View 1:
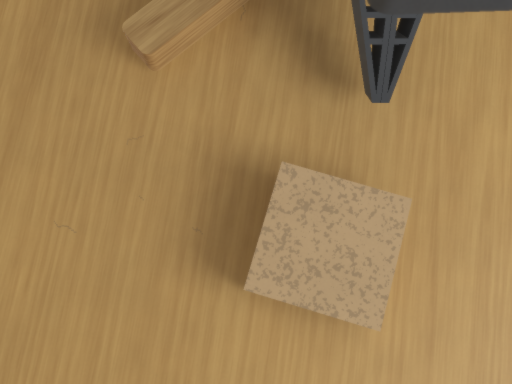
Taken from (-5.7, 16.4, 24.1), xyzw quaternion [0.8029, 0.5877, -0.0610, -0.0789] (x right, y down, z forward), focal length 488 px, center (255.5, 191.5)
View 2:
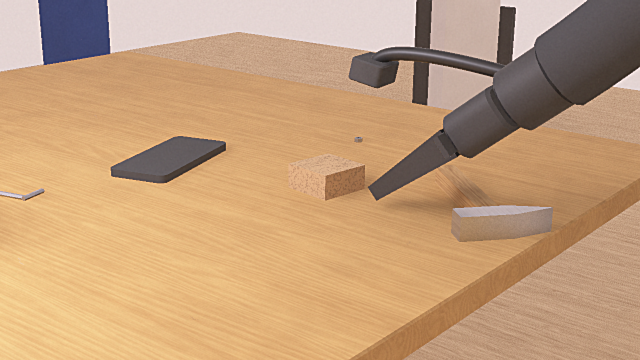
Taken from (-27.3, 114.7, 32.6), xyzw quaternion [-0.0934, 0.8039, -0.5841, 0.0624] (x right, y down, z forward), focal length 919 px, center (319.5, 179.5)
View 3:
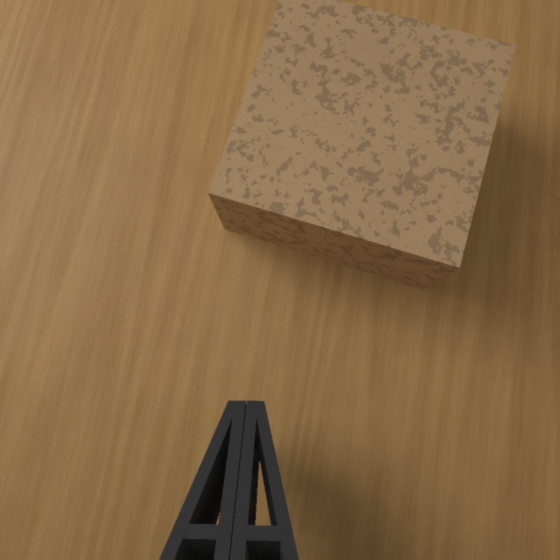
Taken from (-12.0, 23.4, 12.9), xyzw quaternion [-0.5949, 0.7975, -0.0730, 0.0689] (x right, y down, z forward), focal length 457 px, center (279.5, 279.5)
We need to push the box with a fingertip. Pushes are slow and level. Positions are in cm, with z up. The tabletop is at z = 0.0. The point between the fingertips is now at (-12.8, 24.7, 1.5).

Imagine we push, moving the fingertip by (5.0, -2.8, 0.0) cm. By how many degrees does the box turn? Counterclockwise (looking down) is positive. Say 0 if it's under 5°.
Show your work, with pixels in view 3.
The push goes from (248, 422) to (301, 200).
In view 3, it goes mostly up.
The center of mass is at (357, 145).
The push's line passes left of the center of mass.
Pushing up, left of the center of mass, turns it clockwise.
Answer: -8
